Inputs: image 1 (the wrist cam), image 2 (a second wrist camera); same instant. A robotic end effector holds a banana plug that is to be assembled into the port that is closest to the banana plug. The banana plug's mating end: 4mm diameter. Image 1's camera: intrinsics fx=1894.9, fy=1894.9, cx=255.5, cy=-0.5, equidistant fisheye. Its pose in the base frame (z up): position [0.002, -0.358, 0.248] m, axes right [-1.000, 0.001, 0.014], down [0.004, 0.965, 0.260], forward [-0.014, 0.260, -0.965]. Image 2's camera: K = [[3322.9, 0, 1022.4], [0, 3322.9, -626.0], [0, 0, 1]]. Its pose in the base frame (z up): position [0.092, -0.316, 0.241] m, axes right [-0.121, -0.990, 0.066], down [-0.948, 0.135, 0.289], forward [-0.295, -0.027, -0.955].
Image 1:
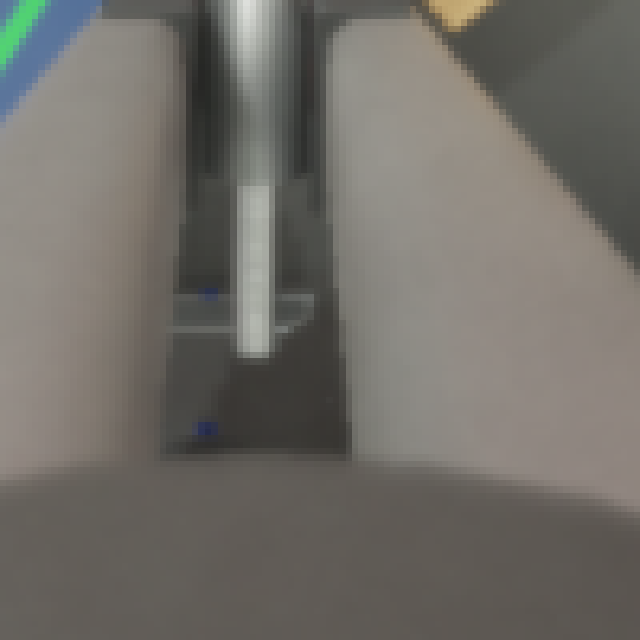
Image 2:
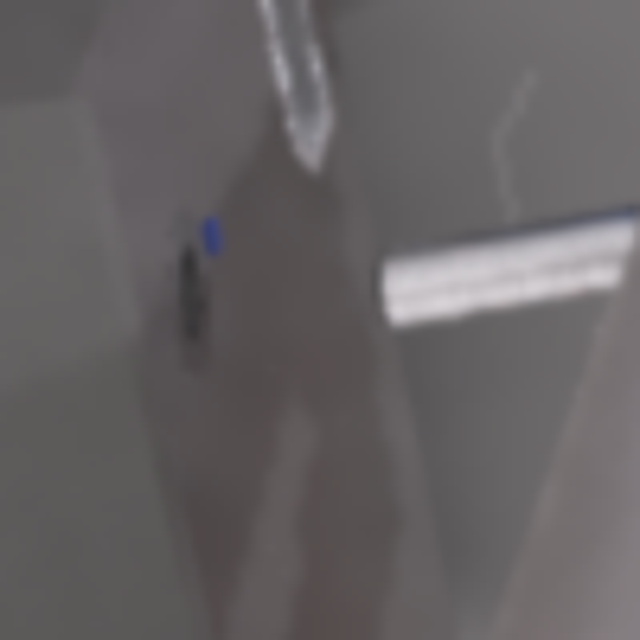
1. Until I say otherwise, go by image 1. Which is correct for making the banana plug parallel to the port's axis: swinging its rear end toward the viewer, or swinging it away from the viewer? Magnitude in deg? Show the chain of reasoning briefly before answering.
If it were straight, the banana plug would be seen about 64° from end-on
It's seen about 69° from end-on
Its rear end leans 69 - 64 = 5° away from the viewer, so its leading end points toward the viewer
Final answer: 5° toward
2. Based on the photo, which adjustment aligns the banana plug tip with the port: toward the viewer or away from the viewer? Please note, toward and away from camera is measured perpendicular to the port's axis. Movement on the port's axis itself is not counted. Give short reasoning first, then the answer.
Image 1: leading end at [255, 353], port at [205, 456]
Image 2: leading end at [377, 290], port at [190, 292]
Let g be the gap along the axis, d the offset away from image 1's camera, and s the offset to the right in image 1
s ≈ 4.7 mm
In image 1 it looks 9.6 mm out along the axis: 0.88 g + 0.48 d - 0.01 s = 9.6
In image 2 it looks 1.3 mm across the axis (down is positive): -0.51 d + 0.86 s = 1.3
Solving: g = 8.0 mm, d = 5.4 mm
Final answer: toward
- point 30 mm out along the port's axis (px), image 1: [202, 154]
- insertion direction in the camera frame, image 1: [0.00, 0.97, 0.26]
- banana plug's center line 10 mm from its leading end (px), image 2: [567, 256]
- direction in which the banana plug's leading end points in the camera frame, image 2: [-0.98, 0.15, -0.10]
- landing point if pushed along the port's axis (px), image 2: [225, 312]
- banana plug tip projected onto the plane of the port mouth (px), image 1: [255, 428]
